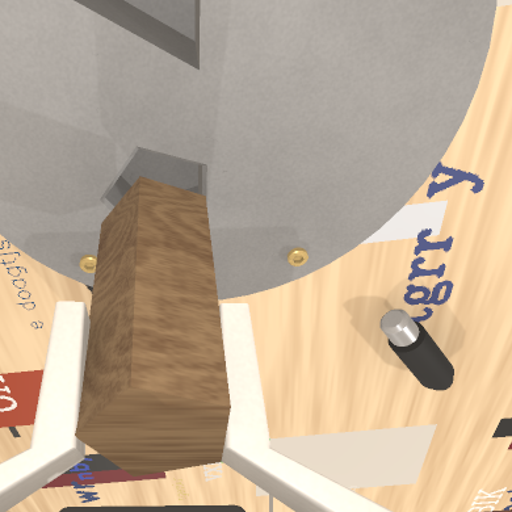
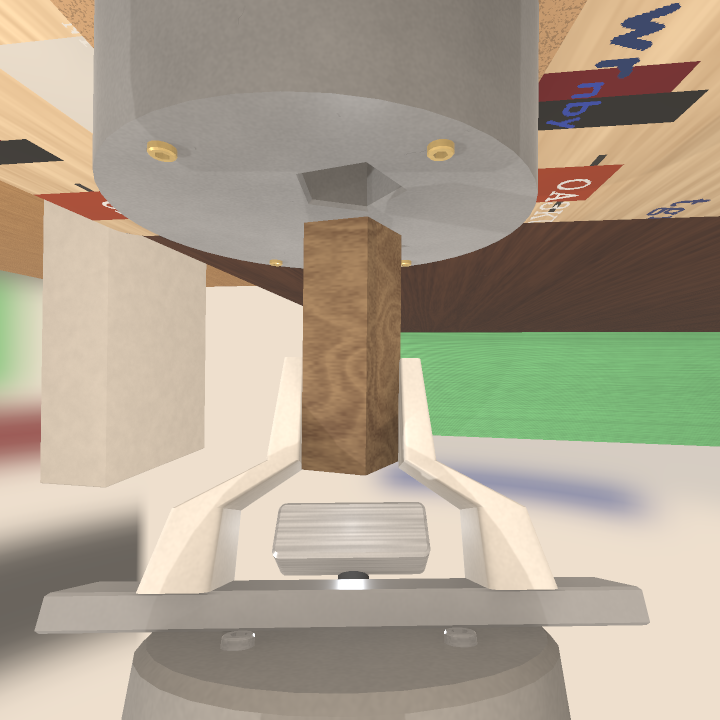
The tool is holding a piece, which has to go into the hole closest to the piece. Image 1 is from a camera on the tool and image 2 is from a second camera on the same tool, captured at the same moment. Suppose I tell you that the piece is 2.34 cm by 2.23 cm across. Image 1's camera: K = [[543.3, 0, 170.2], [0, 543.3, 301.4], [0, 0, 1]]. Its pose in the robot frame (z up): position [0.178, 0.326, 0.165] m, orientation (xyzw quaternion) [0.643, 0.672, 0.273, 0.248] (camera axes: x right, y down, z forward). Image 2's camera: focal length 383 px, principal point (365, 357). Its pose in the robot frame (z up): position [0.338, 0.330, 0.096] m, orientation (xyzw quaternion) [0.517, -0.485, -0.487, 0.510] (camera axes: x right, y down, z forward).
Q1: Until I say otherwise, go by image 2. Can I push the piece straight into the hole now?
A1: Not yet. Roll the piece 3° anticlockwise, as seen from its rear end. Then push it straight in.
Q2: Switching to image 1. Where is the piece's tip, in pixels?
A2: (157, 223)
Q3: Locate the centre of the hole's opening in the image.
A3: (158, 197)
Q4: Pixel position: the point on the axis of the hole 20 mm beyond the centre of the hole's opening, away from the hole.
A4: (158, 250)
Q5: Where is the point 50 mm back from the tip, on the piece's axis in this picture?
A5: (158, 414)
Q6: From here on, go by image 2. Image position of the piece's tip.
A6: (349, 234)
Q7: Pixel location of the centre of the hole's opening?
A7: (349, 190)
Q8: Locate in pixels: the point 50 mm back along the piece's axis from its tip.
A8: (347, 444)
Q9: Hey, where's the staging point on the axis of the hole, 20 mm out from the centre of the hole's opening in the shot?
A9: (348, 274)
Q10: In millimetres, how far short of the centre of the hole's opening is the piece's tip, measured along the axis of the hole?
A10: 10.5 mm
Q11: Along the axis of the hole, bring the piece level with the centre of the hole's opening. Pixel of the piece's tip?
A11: (350, 190)
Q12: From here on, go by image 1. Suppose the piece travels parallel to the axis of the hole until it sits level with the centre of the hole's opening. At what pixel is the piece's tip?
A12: (157, 197)
